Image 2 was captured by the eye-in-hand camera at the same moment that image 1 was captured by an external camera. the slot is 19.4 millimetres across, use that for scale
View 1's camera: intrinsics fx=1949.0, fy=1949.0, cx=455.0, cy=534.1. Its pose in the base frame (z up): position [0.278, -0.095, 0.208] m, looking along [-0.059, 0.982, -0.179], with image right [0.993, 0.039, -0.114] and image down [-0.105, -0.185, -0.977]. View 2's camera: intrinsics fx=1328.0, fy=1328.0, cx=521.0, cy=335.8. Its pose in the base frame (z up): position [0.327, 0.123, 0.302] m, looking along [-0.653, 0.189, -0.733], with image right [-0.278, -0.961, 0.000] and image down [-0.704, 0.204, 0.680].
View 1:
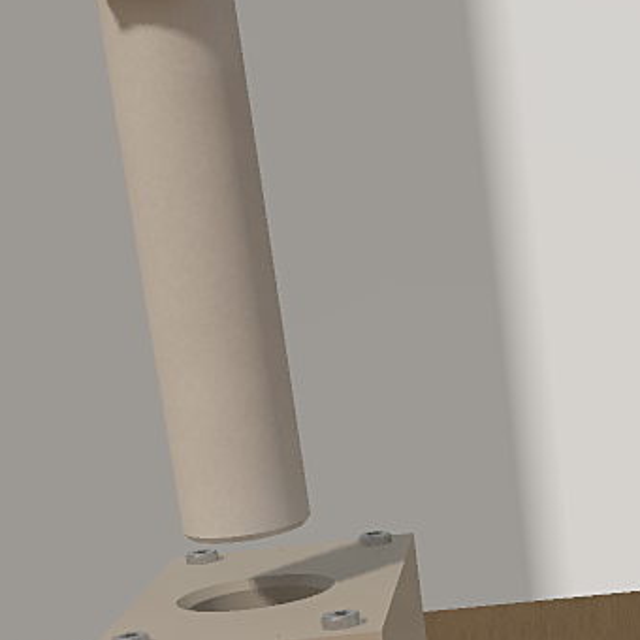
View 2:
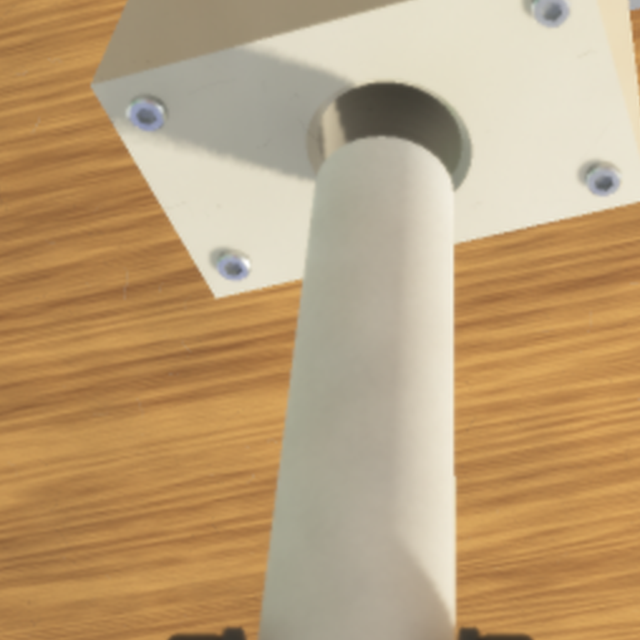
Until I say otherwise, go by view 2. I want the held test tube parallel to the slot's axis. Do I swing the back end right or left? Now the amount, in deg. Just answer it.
left, 2°
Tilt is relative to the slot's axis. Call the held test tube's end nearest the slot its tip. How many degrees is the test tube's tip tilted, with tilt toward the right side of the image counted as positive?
-2°
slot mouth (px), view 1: (255, 592)
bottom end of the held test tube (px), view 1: (247, 529)
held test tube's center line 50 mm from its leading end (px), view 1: (191, 164)
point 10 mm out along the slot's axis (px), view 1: (246, 522)
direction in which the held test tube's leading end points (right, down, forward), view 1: [0.13, 0.97, 0.22]
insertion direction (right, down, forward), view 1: [0.11, 0.98, 0.18]
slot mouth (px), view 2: (389, 149)
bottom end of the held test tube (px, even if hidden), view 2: (384, 189)
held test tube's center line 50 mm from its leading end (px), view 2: (366, 485)
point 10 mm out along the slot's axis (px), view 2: (383, 194)
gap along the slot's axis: 9 mm
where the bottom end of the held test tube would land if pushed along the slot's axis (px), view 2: (389, 149)
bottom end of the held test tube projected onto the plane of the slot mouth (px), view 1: (256, 592)
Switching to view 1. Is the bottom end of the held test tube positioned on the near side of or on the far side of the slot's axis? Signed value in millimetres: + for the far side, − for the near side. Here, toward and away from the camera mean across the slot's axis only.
0
